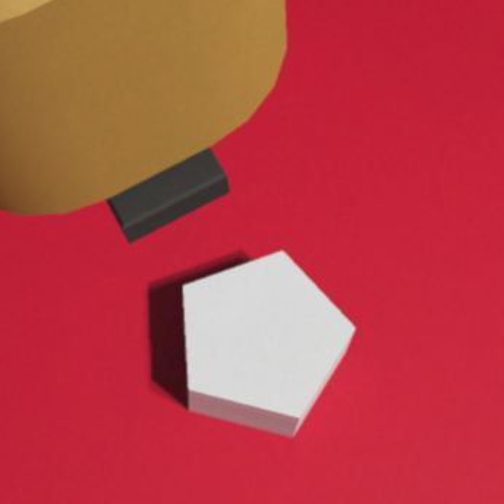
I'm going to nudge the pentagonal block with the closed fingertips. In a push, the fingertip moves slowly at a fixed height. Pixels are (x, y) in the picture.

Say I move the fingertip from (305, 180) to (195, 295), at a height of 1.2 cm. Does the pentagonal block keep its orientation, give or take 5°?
No.
